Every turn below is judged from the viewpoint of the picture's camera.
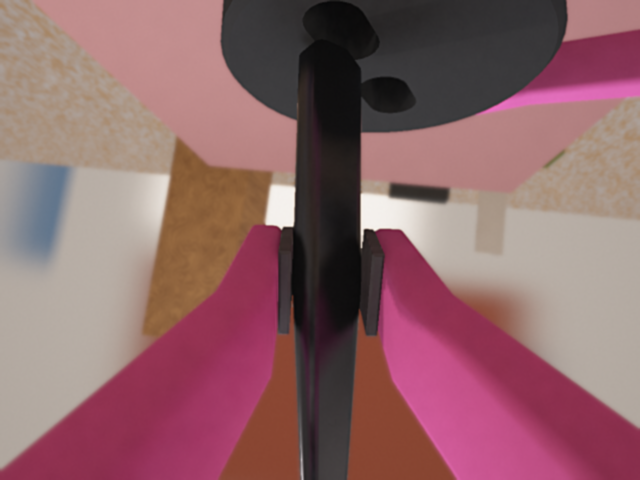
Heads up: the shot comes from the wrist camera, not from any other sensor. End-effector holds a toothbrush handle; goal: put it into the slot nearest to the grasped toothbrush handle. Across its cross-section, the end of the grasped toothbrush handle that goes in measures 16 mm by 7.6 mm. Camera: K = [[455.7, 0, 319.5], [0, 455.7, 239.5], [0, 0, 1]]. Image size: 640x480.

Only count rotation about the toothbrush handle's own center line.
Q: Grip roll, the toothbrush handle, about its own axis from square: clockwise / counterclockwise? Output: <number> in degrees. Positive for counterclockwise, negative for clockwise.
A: -31

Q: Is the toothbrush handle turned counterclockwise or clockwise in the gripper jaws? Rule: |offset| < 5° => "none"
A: Clockwise
